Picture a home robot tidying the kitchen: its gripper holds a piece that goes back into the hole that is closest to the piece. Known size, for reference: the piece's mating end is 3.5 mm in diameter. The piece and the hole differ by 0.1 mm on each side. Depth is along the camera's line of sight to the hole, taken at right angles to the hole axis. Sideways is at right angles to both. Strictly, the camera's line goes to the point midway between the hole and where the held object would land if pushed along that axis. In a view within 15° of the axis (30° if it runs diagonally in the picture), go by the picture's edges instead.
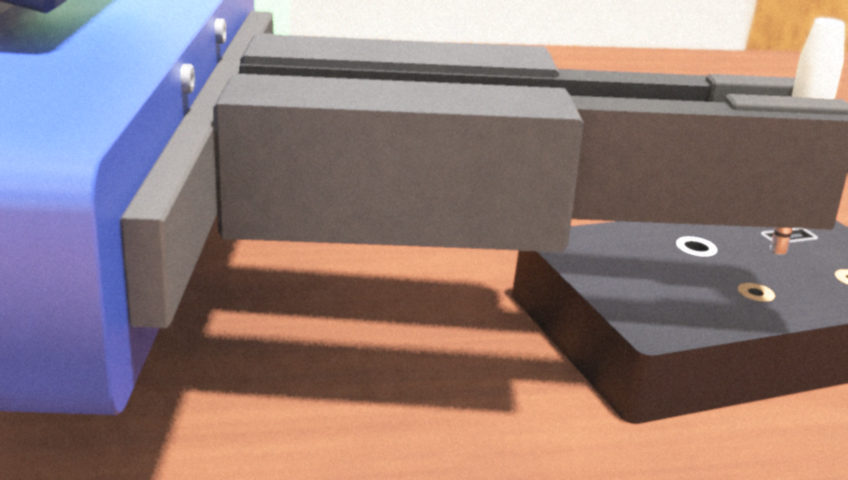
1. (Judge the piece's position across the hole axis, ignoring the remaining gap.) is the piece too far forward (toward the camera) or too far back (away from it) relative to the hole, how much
too far forward, 5 mm

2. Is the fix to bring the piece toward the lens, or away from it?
Away from the lens, 5 mm.

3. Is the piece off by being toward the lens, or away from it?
Toward the lens, 5 mm.

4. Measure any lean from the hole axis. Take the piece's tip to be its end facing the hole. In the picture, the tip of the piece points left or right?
right

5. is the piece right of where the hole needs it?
yes

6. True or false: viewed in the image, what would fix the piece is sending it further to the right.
False
